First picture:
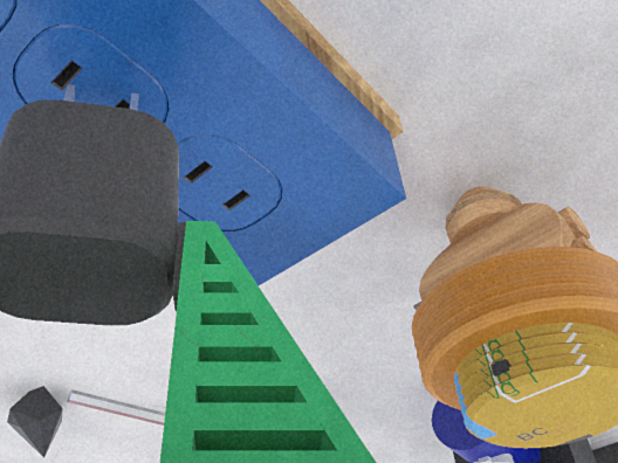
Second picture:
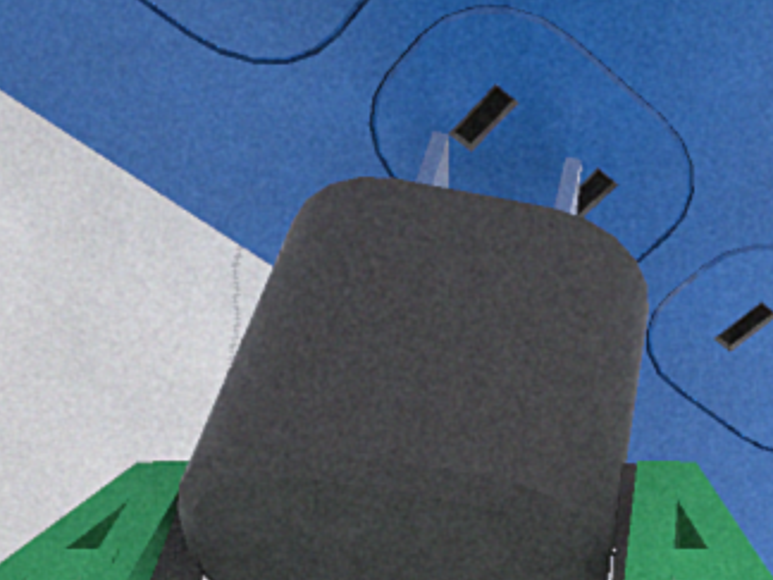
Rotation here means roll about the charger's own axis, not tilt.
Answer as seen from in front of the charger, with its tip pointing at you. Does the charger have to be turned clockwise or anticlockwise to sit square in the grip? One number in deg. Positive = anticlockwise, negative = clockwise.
-10.7
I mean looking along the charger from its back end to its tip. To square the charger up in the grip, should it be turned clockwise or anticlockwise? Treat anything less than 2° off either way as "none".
anticlockwise
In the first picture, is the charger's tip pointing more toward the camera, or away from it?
away
